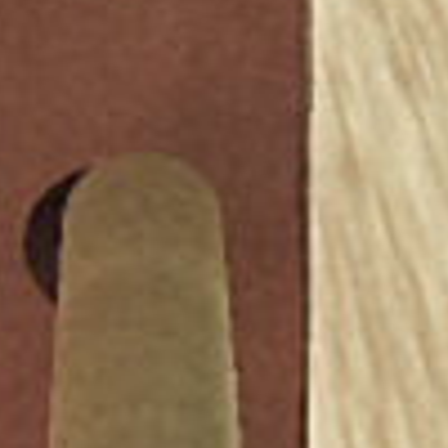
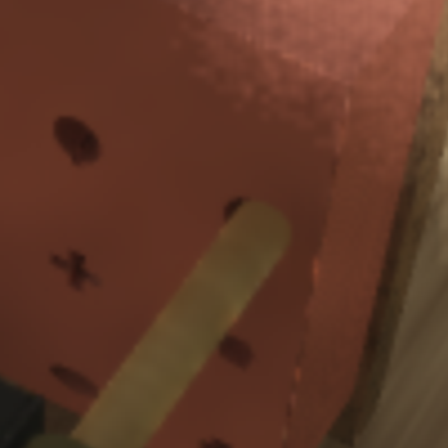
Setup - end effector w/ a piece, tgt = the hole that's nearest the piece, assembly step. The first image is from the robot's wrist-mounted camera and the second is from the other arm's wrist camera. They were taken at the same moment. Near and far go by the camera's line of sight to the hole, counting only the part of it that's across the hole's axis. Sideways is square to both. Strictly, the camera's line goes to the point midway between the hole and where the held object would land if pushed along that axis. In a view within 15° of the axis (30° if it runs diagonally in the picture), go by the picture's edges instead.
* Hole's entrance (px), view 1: (106, 245)
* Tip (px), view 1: (142, 226)
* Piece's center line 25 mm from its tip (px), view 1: (144, 438)
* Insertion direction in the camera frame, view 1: [0.01, -0.29, 0.96]
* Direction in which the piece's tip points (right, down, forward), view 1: [0.01, -0.29, 0.96]
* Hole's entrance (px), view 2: (252, 224)
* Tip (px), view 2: (264, 225)
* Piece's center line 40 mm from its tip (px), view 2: (109, 438)
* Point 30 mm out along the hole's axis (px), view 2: (138, 380)
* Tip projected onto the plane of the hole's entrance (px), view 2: (265, 224)
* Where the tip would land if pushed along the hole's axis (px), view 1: (142, 225)
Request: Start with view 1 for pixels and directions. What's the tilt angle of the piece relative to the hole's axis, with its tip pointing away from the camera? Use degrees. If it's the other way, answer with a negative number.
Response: 0.0
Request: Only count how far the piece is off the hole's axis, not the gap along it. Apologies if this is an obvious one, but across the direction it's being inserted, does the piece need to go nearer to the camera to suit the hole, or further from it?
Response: further
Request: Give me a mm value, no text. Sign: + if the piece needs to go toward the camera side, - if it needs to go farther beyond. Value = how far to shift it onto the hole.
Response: -1.1
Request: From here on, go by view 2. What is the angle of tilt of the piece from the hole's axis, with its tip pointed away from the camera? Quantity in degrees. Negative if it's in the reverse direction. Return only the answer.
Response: 0.0
